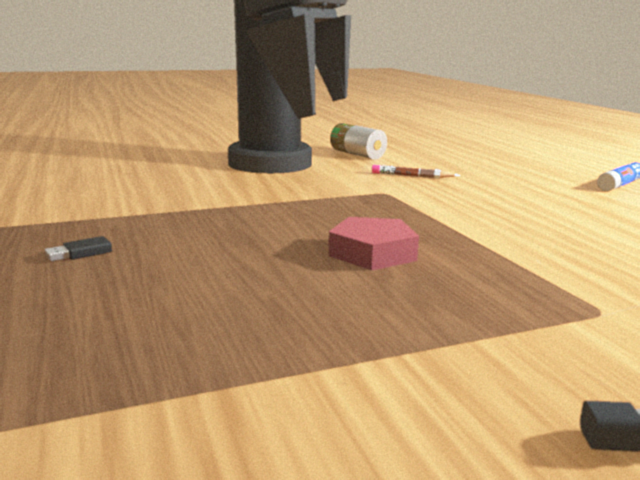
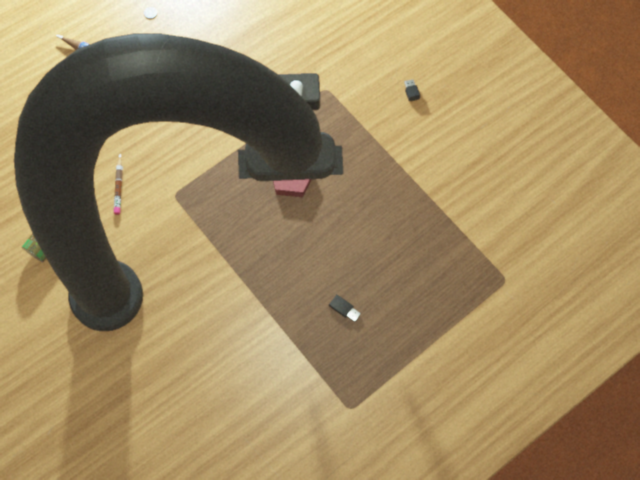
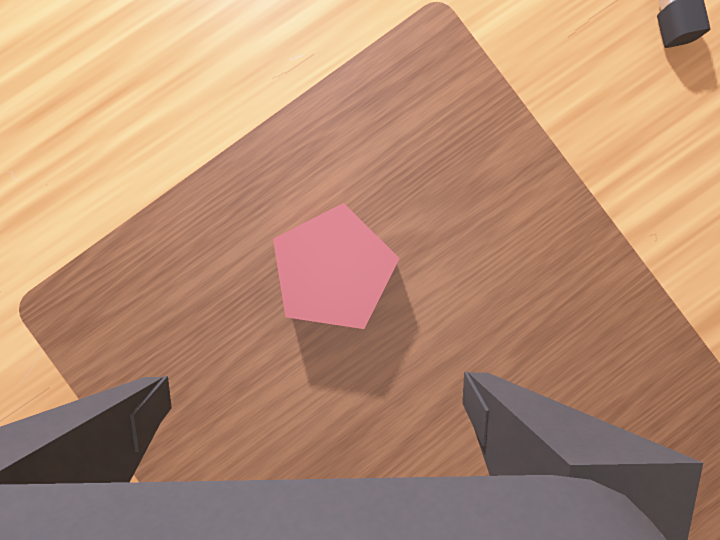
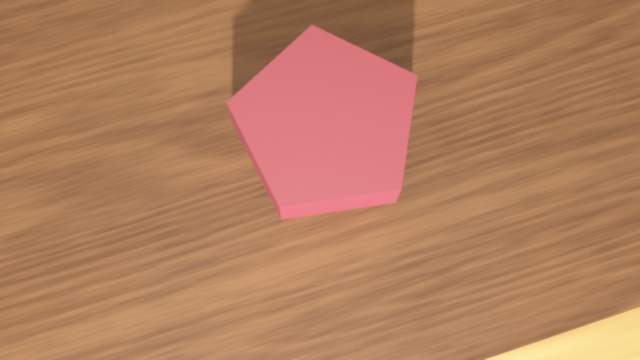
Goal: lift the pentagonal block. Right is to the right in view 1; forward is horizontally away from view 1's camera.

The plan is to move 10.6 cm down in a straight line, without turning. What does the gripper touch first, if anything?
The table
